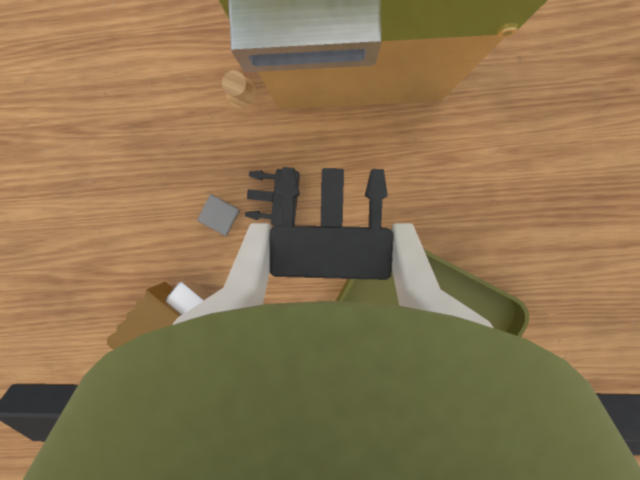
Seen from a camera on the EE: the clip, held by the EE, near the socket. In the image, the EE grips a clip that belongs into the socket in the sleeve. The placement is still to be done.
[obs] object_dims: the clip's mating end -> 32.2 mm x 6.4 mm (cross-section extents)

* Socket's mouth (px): (307, 58)
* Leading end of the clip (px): (332, 169)
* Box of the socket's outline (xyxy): [247, 48, 366, 66]
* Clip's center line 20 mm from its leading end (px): (331, 236)
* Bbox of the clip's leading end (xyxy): [281, 167, 384, 170]
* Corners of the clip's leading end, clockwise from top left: (281, 167), (384, 168), (380, 170), (285, 169)
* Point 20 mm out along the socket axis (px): (310, 129)
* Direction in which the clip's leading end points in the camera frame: [0.02, -0.99, -0.12]
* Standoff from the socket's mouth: 31.9 mm
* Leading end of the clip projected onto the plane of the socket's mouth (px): (329, 55)
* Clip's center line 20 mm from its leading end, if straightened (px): (334, 237)

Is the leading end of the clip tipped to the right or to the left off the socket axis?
Right

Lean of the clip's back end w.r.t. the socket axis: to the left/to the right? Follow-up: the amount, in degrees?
3° left

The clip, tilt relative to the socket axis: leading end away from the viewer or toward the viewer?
Toward

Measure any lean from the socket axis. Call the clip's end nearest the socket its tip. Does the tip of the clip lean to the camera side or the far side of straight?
It leans to the camera side, by 2°.

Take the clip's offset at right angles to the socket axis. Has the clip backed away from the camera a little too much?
No

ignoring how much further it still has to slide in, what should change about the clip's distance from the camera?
make it farther

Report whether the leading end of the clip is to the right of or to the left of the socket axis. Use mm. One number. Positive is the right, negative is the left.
6.3

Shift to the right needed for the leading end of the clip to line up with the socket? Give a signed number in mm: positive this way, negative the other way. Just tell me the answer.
-6.3
